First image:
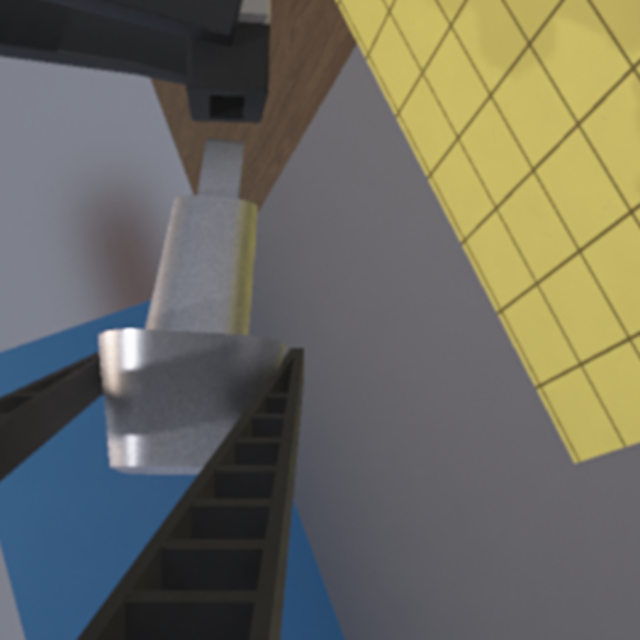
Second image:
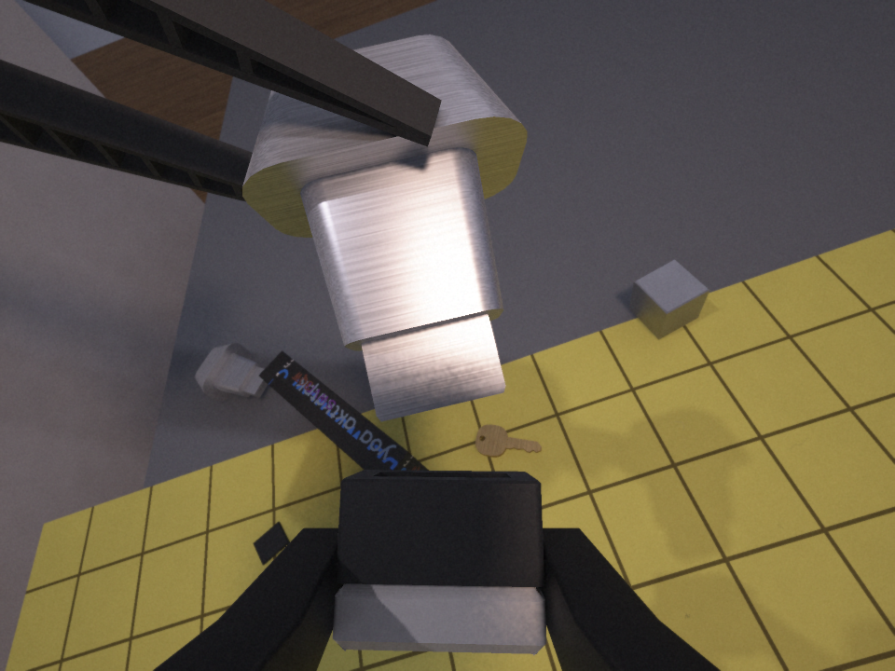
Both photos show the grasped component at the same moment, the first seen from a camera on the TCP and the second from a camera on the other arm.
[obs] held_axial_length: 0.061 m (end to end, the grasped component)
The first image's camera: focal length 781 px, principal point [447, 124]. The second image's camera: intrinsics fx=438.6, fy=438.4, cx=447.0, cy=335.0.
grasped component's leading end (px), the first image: [225, 160]
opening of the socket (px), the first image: [227, 107]
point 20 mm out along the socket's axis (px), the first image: [224, 199]
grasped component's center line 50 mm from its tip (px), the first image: [189, 405]
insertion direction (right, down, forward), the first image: [-0.03, -0.98, 0.21]
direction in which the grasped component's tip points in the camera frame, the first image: [0.00, -0.90, 0.45]
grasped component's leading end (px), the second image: [443, 406]
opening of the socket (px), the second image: [442, 474]
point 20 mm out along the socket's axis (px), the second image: [443, 358]
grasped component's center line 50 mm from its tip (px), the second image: [382, 144]
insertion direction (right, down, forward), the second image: [-0.01, 0.98, -0.21]
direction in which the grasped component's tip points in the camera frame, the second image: [0.23, 0.97, -0.11]
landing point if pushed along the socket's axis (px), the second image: [442, 474]
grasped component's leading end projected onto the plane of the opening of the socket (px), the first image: [226, 107]

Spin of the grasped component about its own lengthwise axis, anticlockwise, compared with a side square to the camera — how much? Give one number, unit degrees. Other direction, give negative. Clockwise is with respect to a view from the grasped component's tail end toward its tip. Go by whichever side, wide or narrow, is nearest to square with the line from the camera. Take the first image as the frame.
+2

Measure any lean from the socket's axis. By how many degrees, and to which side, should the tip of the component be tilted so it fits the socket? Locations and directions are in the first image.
6° to the left

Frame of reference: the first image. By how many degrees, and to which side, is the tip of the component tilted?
6° to the right

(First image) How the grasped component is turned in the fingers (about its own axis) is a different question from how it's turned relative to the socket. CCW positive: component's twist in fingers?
-15°

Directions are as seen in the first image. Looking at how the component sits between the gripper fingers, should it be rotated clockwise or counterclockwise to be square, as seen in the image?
Counterclockwise

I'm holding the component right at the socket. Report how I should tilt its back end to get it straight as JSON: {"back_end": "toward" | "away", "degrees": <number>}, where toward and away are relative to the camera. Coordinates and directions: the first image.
{"back_end": "away", "degrees": 13}

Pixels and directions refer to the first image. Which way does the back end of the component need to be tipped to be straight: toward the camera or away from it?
The back end needs to be tipped away from the camera.
